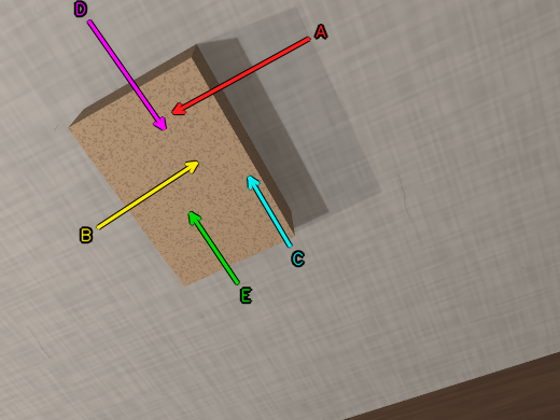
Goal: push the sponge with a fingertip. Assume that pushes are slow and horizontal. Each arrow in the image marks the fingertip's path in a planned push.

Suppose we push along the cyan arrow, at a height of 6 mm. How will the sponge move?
It slides, and turns counterclockwise by about 15° (seen from above).
